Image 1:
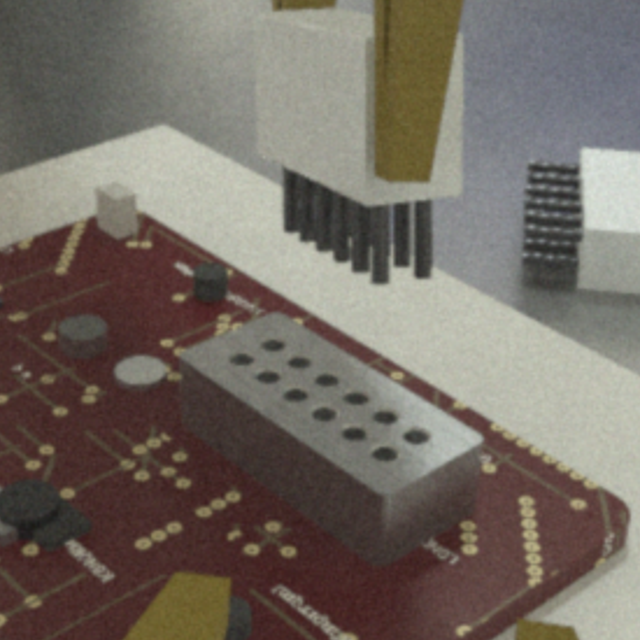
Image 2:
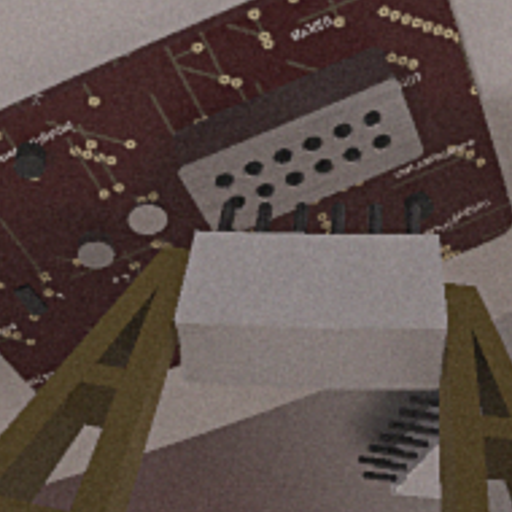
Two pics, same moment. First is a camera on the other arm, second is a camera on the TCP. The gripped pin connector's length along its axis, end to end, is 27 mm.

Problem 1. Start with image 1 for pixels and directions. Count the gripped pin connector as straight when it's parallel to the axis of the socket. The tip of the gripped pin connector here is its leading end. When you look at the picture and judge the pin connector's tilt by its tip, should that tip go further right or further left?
The tip should go further left.
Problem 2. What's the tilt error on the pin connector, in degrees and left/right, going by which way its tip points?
3° right
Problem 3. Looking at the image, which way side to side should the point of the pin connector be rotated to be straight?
Left
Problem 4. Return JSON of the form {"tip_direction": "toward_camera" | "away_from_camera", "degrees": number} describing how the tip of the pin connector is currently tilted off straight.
{"tip_direction": "toward_camera", "degrees": 14}
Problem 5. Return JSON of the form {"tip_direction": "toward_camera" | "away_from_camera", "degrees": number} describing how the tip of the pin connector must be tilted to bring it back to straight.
{"tip_direction": "away_from_camera", "degrees": 14}
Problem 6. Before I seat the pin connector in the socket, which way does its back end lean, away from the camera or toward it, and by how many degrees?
Away from the camera, by 14 degrees.
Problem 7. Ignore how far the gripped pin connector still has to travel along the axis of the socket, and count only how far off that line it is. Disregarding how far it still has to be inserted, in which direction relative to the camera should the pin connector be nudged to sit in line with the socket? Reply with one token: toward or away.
toward
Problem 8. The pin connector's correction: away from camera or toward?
Toward the camera.
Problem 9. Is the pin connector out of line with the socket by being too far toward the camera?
No
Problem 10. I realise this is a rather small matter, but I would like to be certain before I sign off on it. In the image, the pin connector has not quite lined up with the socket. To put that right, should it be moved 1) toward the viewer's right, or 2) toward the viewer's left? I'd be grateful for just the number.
2
